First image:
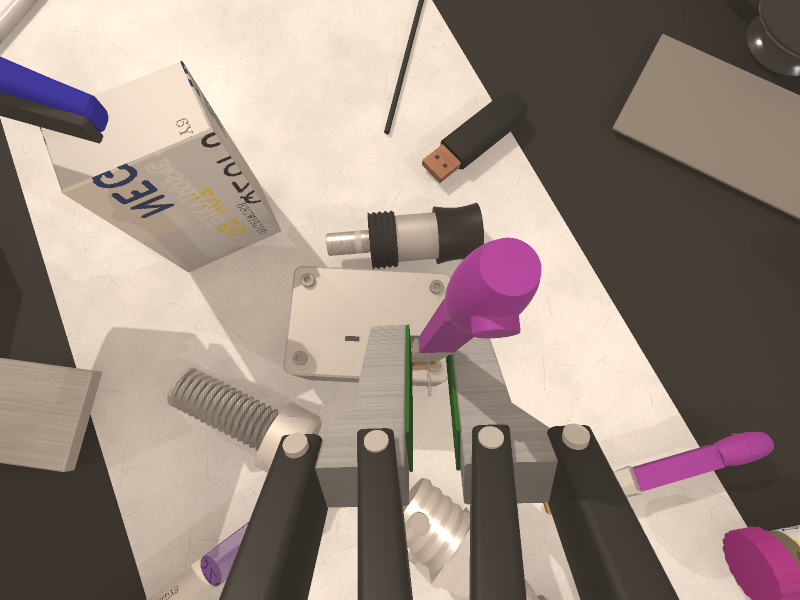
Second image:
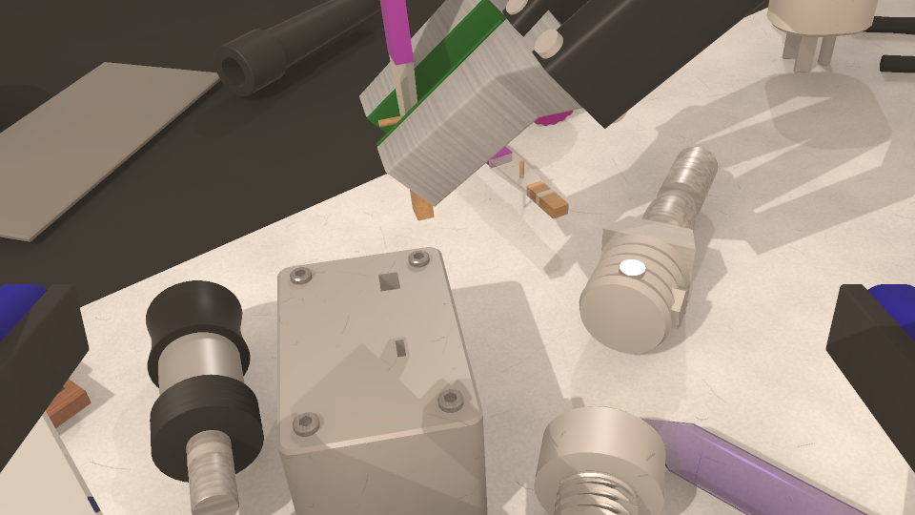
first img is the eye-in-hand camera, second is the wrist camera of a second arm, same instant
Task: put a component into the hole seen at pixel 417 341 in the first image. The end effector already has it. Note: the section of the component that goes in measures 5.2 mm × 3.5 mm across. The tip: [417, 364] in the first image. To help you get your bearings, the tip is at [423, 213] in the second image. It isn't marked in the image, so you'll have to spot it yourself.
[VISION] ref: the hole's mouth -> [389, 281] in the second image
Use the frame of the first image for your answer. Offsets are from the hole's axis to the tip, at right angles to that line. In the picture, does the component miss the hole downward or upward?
It misses downward in the picture.
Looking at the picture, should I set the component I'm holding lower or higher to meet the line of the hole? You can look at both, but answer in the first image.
higher
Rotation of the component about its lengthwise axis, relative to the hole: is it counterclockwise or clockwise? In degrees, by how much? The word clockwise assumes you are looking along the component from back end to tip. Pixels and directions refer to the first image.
Counterclockwise, 5°
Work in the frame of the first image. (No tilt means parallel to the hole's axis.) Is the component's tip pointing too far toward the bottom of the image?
Yes
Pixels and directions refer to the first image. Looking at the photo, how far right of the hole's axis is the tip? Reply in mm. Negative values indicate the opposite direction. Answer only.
-0.5
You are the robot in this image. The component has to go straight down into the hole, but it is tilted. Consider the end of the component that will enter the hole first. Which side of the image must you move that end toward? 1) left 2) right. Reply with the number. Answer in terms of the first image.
2
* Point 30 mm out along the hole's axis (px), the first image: [421, 326]
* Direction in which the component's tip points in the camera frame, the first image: [-0.08, 0.26, 0.96]
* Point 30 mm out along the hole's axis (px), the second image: [374, 164]
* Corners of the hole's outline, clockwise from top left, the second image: [378, 274], [397, 271], [400, 288], [380, 291]
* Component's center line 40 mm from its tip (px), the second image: [396, 26]
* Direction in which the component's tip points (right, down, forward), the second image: [0.10, 0.83, 0.55]
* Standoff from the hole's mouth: 16.7 mm
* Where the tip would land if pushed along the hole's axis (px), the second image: [429, 275]
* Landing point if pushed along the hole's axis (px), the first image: [415, 368]
